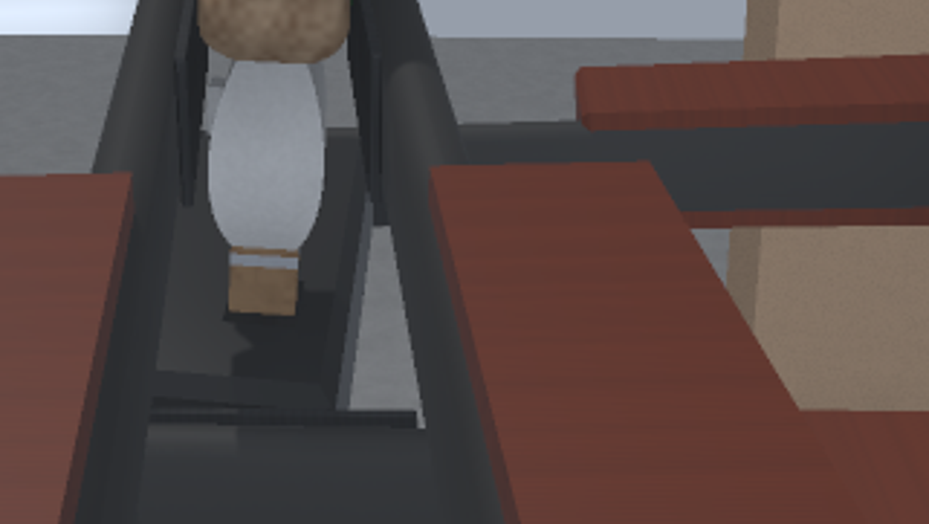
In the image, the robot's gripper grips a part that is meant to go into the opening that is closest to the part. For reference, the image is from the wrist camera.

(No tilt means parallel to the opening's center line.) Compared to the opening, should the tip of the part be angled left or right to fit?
Right.
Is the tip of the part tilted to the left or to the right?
The tip is tilted to the left.
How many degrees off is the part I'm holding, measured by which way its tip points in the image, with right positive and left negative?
-4°
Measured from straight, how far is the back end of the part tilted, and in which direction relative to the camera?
7°, away from the camera
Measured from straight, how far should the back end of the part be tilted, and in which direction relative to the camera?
7°, toward the camera
